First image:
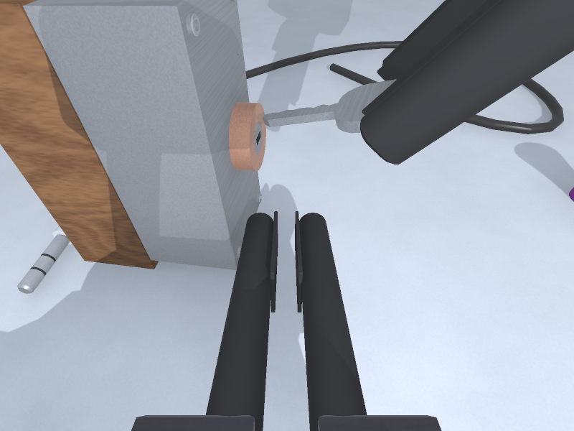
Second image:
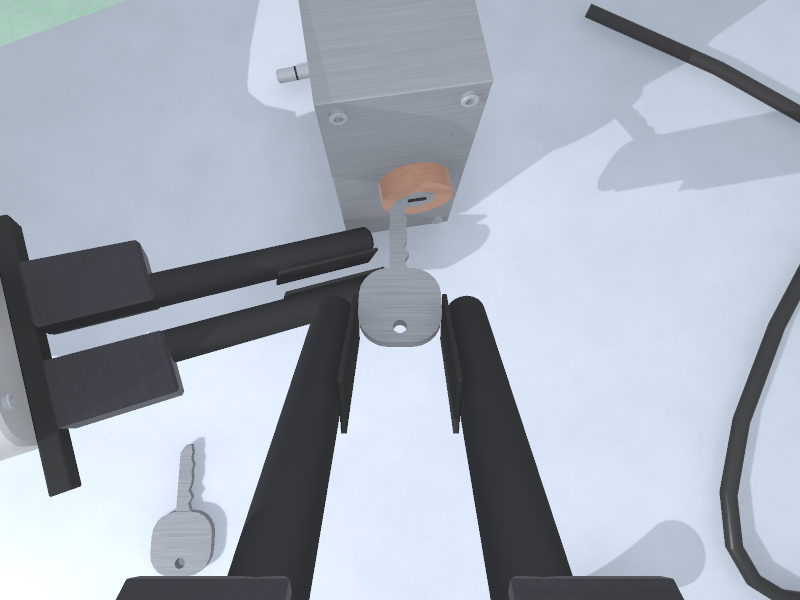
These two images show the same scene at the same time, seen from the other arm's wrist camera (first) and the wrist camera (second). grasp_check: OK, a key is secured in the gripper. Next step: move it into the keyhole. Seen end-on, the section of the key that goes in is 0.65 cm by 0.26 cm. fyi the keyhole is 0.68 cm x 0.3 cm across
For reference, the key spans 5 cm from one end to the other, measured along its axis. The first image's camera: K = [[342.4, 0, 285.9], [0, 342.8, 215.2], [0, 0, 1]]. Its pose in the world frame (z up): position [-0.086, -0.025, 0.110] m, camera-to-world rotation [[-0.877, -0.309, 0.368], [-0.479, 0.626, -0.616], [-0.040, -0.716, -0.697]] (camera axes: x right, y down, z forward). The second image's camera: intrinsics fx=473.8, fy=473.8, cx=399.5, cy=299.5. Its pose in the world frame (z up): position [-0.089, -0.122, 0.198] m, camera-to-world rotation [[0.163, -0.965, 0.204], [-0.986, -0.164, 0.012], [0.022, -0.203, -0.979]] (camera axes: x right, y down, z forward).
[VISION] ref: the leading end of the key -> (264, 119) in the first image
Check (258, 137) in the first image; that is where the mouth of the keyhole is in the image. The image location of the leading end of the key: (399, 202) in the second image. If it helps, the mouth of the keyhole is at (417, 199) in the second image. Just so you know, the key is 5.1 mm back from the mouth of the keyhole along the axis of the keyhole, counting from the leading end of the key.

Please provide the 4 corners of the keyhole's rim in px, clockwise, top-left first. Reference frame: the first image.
(260, 129), (260, 136), (256, 146), (256, 139)
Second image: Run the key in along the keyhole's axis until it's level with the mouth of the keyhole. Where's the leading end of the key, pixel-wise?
(397, 188)
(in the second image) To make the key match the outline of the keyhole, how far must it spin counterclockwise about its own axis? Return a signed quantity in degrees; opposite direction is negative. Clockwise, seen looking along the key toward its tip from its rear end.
0.0
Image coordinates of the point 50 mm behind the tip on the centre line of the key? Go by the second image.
(399, 344)
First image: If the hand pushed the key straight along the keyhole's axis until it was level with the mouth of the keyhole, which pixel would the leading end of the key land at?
(250, 119)
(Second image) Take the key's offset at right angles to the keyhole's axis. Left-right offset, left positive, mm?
6 mm
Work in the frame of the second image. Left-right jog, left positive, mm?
-6 mm
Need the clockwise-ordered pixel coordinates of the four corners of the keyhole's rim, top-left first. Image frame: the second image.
(407, 199), (426, 196), (426, 199), (407, 202)
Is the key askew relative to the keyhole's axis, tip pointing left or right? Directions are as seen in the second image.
right
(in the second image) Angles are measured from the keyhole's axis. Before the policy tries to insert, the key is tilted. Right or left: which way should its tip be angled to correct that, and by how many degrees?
Left, 7.7 degrees
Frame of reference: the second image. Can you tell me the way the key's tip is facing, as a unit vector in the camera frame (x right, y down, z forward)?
[0.00, -0.89, 0.46]
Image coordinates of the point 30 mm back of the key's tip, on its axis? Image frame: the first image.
(350, 108)
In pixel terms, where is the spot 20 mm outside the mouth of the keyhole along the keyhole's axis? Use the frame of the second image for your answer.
(427, 252)
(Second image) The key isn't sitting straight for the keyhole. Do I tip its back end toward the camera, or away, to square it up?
Away
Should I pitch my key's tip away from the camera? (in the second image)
No.
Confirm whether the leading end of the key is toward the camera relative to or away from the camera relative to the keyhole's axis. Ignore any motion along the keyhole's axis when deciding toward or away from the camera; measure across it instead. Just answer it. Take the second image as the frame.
toward
